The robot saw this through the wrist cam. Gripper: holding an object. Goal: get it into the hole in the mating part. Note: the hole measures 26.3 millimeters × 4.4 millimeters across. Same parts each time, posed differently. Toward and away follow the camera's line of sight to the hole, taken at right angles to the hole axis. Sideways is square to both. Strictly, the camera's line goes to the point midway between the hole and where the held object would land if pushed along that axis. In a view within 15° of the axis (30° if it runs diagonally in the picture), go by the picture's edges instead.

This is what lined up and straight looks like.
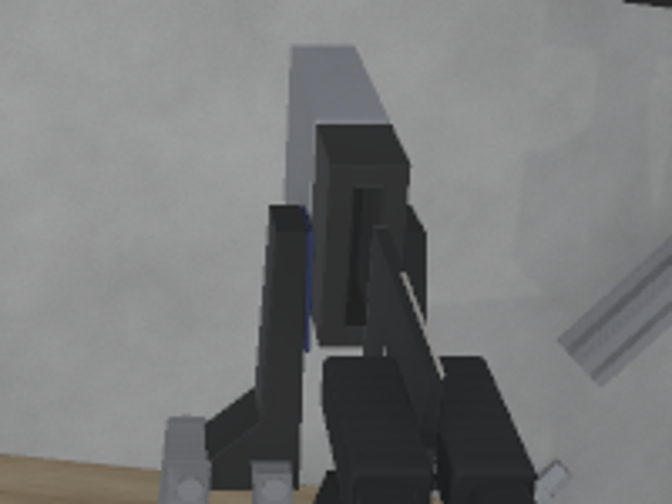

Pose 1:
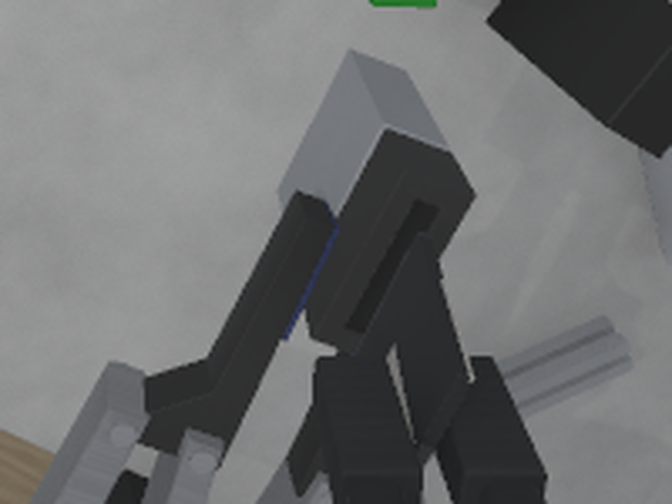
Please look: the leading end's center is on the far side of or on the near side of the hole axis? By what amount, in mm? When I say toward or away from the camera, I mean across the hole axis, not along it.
Near side, 1.4 mm

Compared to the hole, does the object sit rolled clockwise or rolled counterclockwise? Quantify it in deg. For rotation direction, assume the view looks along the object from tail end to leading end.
Counterclockwise, 2°

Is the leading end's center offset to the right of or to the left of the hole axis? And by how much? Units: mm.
Left, 1.4 mm

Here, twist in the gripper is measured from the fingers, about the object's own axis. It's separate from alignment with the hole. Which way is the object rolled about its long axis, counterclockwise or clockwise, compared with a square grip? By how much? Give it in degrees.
Clockwise, 20°

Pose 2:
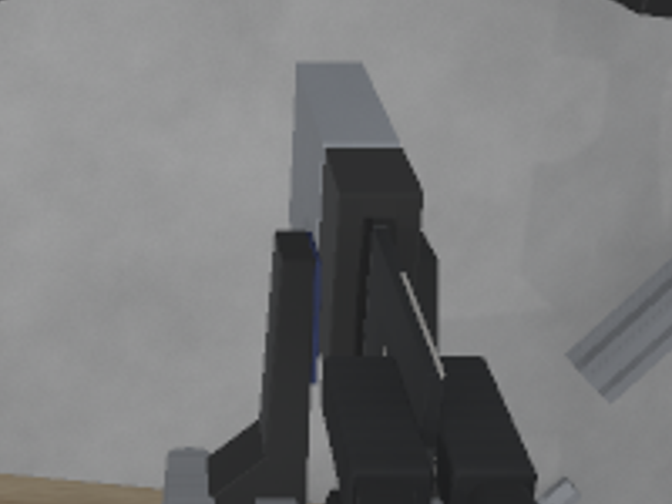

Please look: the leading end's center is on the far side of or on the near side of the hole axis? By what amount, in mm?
Near side, 0.2 mm

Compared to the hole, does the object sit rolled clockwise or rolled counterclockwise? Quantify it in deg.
0°

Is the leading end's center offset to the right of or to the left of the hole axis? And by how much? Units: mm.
Left, 0.1 mm

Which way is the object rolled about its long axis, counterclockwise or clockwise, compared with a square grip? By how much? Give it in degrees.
0°

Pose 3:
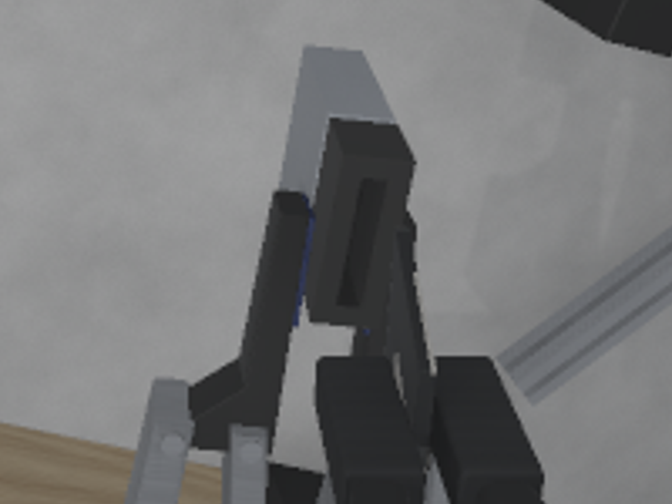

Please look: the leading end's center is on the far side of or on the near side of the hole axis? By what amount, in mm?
Near side, 5.2 mm

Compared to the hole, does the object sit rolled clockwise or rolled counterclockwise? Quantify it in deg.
Counterclockwise, 7°

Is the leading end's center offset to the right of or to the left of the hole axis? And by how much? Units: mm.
Right, 2.7 mm

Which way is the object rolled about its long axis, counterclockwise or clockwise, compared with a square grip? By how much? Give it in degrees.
0°

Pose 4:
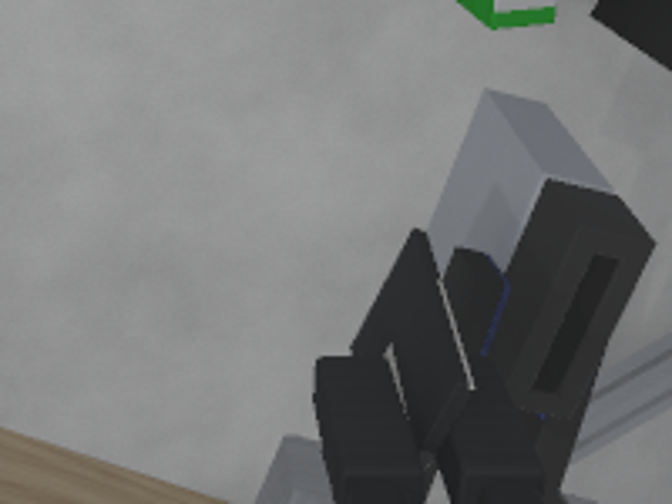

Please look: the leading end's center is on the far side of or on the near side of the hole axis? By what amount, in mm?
Near side, 20.2 mm

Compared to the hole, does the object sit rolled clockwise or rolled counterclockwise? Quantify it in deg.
Clockwise, 5°

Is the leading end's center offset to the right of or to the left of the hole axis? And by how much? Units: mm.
Left, 23.8 mm

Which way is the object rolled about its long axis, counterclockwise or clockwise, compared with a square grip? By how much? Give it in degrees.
Clockwise, 19°

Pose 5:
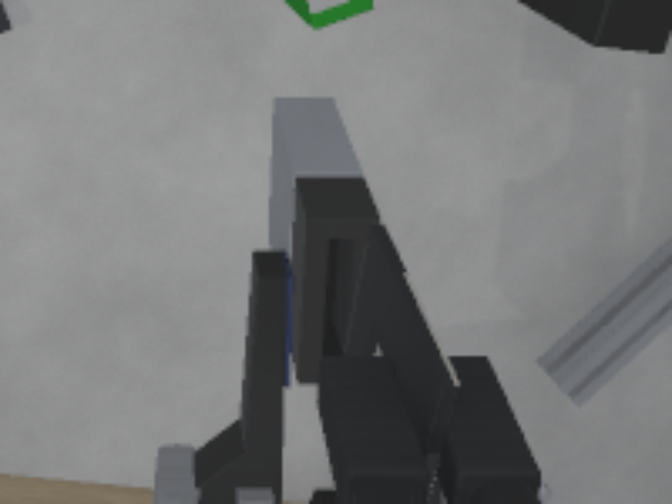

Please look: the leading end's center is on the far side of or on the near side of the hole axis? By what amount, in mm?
Near side, 16.3 mm

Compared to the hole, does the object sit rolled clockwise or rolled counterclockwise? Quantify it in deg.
Clockwise, 6°

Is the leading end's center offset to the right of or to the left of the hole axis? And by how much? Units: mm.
Right, 4.7 mm

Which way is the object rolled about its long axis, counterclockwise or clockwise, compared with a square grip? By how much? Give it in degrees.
Clockwise, 6°

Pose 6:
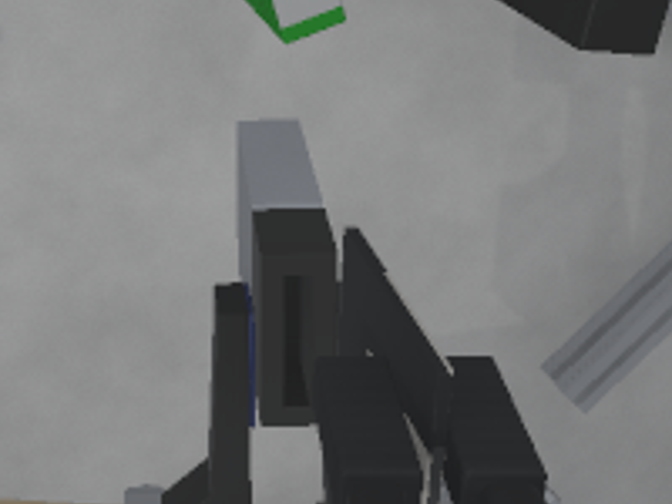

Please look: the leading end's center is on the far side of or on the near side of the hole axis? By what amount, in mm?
Near side, 15.0 mm

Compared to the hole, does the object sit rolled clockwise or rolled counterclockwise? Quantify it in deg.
Clockwise, 2°

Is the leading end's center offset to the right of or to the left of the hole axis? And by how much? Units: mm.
Right, 9.2 mm

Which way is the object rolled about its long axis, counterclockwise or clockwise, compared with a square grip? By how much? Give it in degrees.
0°

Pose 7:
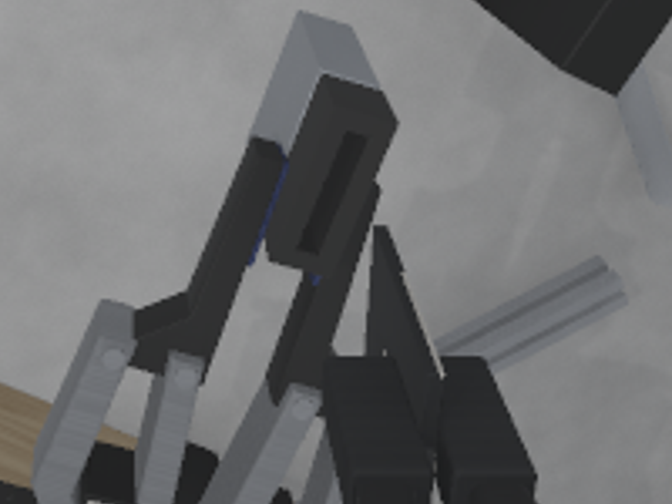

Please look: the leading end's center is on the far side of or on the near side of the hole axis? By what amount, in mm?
Near side, 2.4 mm

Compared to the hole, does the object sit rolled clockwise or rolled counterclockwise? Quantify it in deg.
Counterclockwise, 18°

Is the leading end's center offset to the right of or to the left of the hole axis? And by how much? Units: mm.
Right, 1.7 mm

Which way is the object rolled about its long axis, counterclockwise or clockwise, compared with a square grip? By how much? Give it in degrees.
0°
